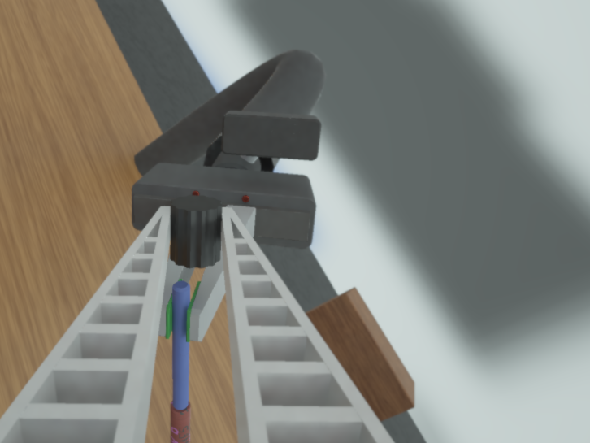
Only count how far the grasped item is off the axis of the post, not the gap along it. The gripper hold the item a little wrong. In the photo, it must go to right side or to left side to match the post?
Left side
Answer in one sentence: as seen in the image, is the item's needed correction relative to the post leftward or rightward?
Its needed correction is leftward.
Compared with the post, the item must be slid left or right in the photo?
Left
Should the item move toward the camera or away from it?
toward
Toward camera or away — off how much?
7 mm away from the camera.
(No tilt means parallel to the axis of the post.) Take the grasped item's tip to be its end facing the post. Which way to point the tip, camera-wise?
Away from the camera.
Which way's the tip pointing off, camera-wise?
Toward the camera.
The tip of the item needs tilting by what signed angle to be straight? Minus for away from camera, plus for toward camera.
-7°
